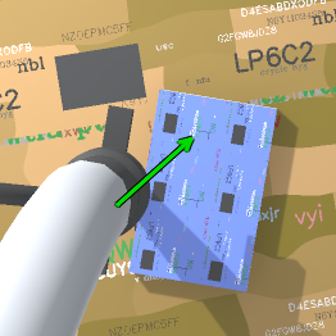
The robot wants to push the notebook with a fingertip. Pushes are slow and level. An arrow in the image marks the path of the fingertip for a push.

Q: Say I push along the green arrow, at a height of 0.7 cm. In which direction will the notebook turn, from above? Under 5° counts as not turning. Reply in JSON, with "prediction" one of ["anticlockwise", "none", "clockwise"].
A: {"prediction": "clockwise"}
